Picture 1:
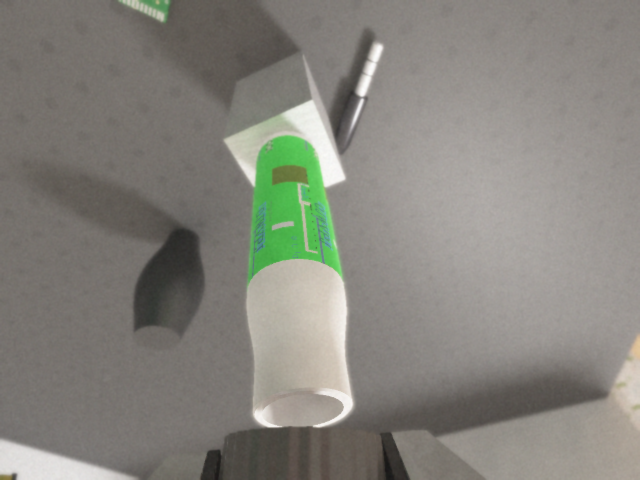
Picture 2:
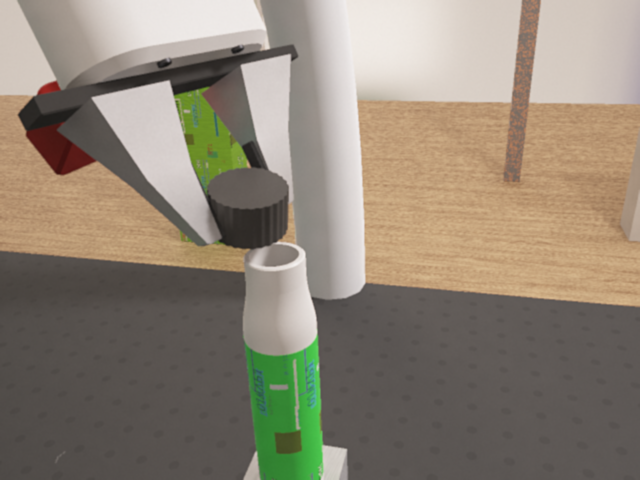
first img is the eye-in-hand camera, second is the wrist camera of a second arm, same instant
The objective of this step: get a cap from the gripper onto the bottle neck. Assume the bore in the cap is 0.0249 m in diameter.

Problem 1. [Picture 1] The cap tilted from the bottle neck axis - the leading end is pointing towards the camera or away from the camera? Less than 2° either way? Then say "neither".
towards
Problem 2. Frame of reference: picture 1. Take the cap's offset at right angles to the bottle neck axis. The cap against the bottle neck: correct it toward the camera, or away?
away
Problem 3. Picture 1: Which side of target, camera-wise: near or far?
Near.
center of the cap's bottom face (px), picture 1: [303, 439]
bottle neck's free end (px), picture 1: [303, 412]
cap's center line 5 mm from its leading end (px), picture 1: [302, 471]
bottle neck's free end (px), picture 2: [274, 255]
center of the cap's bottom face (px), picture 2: [249, 226]
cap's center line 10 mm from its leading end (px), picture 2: [248, 203]
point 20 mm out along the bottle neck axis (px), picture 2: [270, 205]
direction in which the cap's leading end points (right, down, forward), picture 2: [-0.05, 0.81, 0.59]
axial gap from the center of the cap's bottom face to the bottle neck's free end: 9.3 mm
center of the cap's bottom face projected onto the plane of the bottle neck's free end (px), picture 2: [251, 248]
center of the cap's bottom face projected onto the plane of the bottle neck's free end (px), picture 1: [300, 390]
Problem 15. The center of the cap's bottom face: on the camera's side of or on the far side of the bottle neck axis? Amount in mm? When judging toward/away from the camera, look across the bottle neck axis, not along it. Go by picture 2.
7.5 mm to the far side
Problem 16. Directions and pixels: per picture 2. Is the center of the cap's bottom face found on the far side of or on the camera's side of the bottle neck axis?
far side
